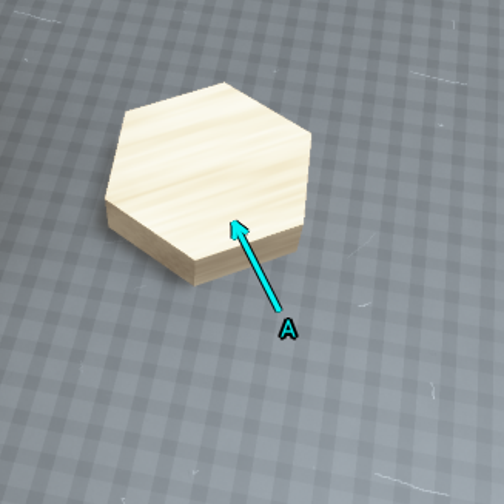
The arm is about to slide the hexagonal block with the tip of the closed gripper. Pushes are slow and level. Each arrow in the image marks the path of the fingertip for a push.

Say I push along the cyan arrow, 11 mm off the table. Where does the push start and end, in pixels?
From [278, 309] to [234, 223]

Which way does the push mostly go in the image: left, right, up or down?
up

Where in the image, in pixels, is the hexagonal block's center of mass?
[209, 180]

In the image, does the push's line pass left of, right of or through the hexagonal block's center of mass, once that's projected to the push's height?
Through it

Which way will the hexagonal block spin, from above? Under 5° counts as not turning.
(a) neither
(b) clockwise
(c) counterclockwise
a
